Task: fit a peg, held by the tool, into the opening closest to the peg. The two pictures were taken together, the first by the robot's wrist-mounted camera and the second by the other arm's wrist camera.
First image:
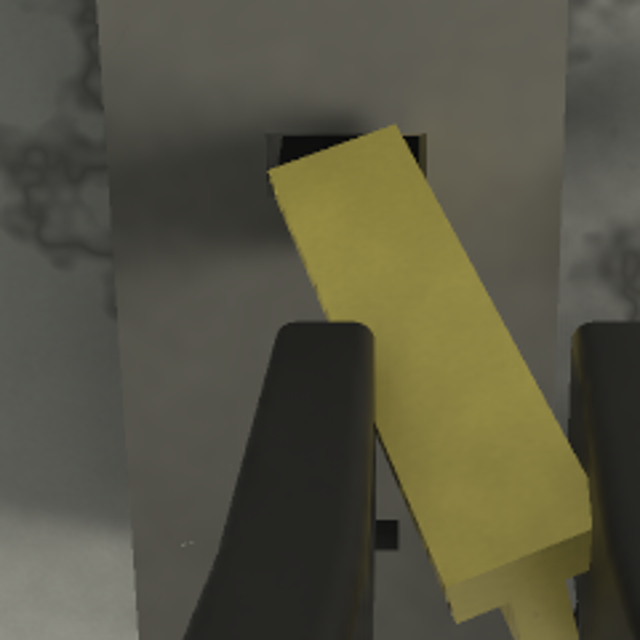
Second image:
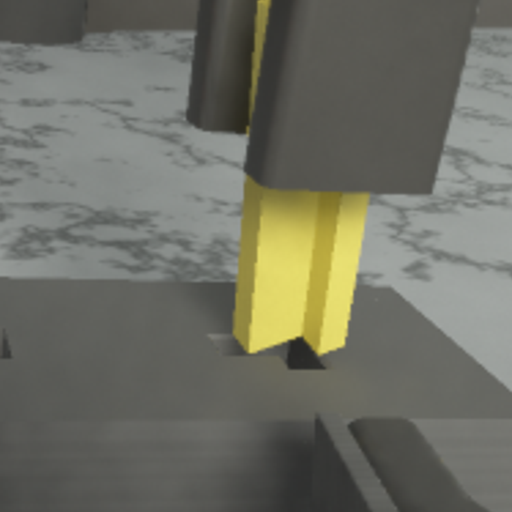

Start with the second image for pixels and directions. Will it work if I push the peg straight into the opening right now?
No. Swing the peg's tail end 3° right and 21° to the far side, pivoting on its leading end. Turn it 14° clockwise, as seen from its tail end. Shift the peg 1.6 mm left and 0.7 mm to the near side. Then slide it straight in.
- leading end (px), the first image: [346, 197]
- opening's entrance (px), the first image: [347, 205]
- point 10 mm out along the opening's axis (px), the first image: [343, 259]
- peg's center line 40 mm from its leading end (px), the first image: [506, 533]
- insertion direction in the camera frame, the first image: [0.00, -0.37, 0.93]
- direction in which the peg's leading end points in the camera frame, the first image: [-0.30, -0.52, 0.80]
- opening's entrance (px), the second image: [264, 344]
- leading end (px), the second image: [280, 330]
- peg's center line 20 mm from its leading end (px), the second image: [294, 207]
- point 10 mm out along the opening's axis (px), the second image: [276, 273]
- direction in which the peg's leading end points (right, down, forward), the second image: [0.03, 0.79, 0.61]
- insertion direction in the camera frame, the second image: [-0.10, 0.94, 0.32]
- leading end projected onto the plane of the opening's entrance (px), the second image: [277, 344]
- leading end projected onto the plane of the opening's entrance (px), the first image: [347, 186]
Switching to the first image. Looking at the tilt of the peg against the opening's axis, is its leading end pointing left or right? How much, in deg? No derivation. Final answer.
left, 18°
